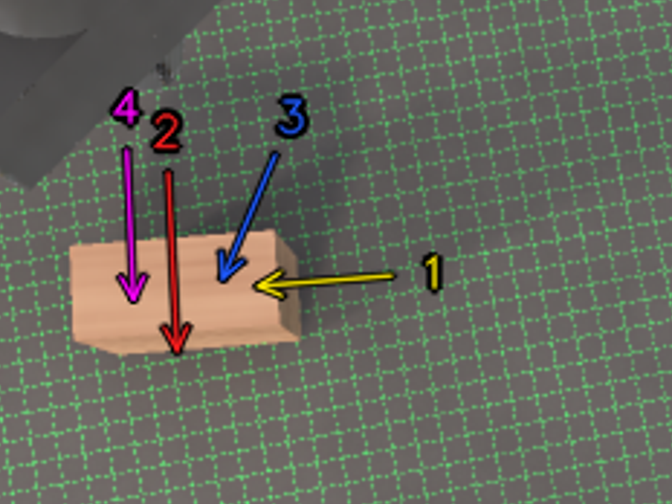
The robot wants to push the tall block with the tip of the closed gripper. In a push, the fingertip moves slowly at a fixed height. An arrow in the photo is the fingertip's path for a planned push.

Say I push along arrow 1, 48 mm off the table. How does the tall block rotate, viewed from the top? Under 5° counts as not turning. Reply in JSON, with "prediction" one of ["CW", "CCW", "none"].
{"prediction": "none"}
